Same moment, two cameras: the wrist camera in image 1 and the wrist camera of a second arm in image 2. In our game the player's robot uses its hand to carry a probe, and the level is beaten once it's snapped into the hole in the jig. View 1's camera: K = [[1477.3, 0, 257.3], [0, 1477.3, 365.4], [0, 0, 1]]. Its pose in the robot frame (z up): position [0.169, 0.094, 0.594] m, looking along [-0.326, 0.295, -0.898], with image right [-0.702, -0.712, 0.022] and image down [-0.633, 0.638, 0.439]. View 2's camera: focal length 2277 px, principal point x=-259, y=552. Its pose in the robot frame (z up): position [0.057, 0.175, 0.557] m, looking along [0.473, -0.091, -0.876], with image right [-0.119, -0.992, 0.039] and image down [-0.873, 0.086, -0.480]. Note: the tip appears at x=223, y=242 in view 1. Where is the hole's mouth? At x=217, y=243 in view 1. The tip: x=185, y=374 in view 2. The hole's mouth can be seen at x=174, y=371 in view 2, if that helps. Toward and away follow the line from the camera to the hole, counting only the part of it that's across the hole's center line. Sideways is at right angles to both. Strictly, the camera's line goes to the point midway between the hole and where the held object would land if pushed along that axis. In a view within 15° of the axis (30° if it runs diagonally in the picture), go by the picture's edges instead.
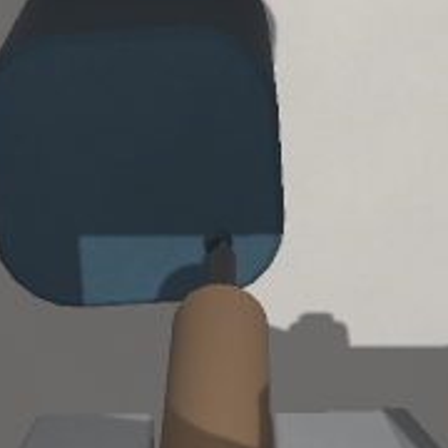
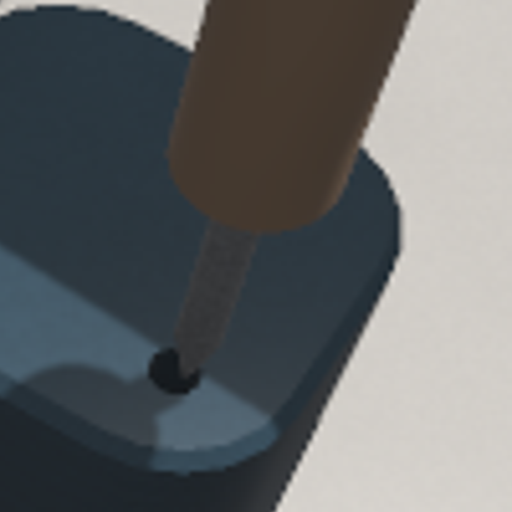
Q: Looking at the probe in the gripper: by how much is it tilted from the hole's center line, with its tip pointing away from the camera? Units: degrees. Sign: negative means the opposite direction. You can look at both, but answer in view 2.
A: 2
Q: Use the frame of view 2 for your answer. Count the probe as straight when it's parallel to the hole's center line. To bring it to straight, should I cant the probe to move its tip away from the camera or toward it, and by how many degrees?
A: Tip toward the camera, 2°
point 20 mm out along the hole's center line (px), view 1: x=217, y=318
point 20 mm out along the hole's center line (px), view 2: x=253, y=161
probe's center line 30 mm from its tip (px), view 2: x=296, y=41
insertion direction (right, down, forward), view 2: [-0.04, 0.48, 0.88]
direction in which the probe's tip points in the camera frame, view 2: [0.00, 0.47, 0.88]
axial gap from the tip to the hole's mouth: 0.2 mm
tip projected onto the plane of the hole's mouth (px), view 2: x=185, y=376
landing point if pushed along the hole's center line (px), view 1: x=223, y=241
